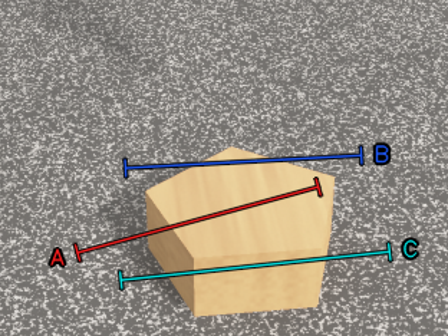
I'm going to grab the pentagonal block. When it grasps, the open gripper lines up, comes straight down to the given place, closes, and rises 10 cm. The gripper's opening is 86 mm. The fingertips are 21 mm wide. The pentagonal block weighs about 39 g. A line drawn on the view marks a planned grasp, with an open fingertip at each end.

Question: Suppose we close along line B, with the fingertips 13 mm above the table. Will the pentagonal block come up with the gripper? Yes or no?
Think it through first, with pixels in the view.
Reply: Open fingertips: (125, 168) and (361, 155)
Way in: clear.
The fingers overlap it by 11 mm from their tips.
They meet a corner or a slope.
That's too steep for friction to hold.
Answer: No
